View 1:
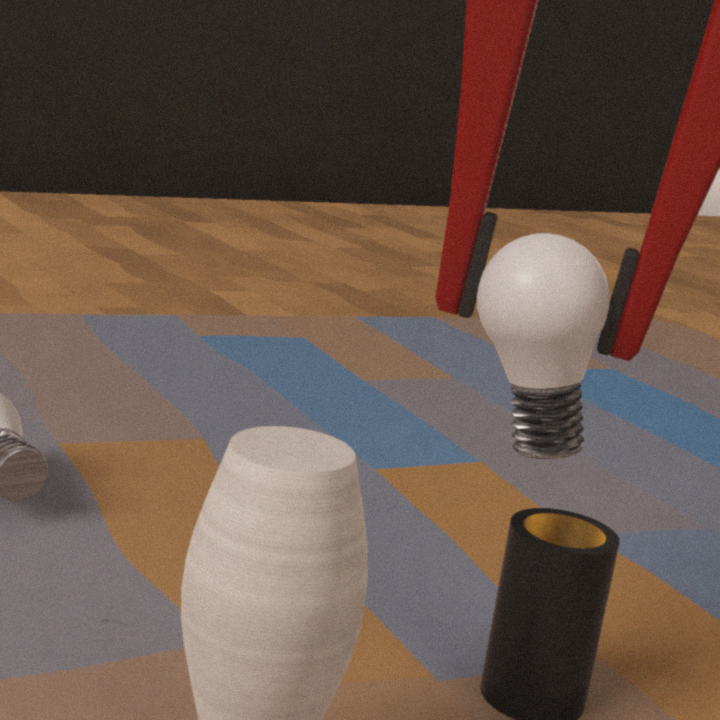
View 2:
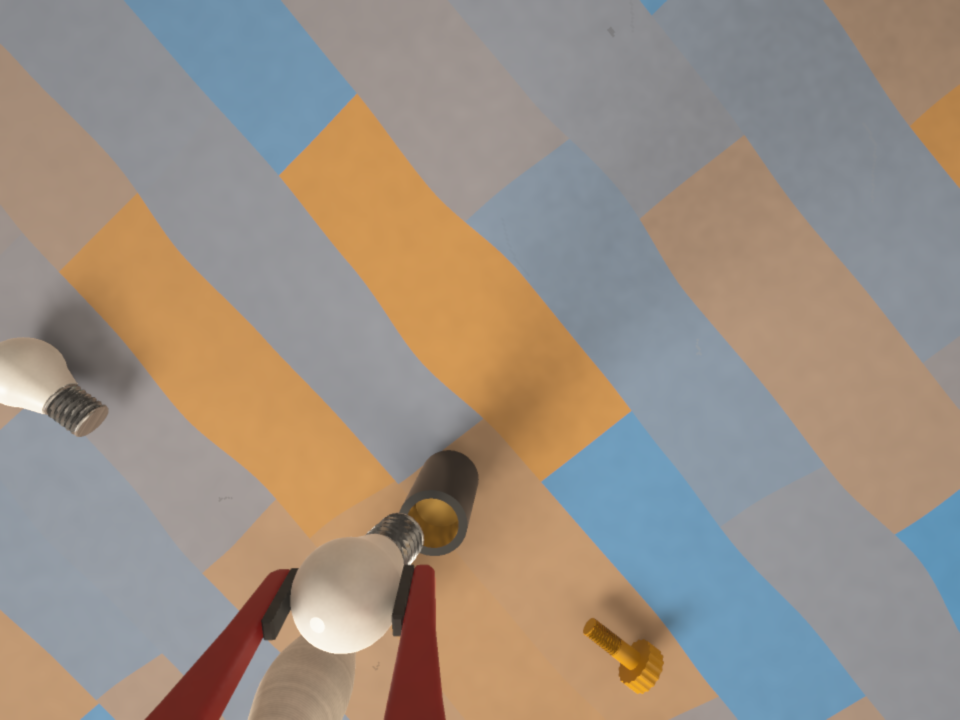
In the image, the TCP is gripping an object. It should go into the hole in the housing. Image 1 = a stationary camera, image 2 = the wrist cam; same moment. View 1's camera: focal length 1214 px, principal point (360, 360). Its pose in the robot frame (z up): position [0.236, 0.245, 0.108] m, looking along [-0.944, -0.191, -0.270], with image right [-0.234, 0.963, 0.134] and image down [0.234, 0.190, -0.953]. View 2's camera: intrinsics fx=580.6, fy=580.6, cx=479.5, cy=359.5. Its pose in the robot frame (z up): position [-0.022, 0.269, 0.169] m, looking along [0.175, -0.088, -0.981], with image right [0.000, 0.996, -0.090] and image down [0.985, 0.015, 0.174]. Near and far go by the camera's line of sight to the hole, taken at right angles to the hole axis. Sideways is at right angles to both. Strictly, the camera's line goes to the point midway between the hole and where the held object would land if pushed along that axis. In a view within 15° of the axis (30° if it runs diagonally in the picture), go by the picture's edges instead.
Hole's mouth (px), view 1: (564, 530)
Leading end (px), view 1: (548, 449)
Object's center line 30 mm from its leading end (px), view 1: (541, 270)
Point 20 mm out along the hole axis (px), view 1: (587, 416)
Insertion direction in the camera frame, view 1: [-0.13, 0.95, 0.27]
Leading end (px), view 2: (401, 535)
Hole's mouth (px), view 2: (432, 523)
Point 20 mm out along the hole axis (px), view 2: (417, 563)
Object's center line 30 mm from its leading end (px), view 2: (334, 606)
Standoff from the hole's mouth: 12.4 mm
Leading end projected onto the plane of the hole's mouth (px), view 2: (412, 512)
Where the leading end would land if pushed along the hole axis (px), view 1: (535, 517)
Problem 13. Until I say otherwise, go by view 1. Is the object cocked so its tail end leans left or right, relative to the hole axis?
Left
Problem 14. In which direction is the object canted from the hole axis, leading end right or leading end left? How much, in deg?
Right, 12.0°
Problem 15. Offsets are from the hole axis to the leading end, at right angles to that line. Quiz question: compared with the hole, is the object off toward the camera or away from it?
Away from it
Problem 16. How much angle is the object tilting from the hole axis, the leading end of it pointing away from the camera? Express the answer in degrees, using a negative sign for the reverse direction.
-0.3
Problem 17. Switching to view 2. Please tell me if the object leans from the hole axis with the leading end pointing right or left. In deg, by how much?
Right, 11.1°
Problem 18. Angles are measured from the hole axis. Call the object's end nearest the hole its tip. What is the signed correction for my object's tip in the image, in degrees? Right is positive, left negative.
-11.1°
